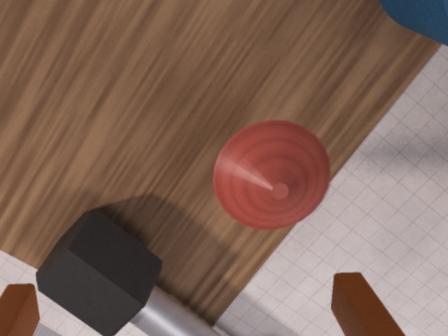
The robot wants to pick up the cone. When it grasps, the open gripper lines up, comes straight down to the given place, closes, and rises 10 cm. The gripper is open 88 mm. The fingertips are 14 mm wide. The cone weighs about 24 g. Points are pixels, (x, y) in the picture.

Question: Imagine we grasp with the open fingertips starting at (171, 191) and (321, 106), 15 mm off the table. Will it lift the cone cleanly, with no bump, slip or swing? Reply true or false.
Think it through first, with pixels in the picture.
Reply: Way in: clear.
Between the pads: nothing. They close 6 mm short of it.
Answer: false
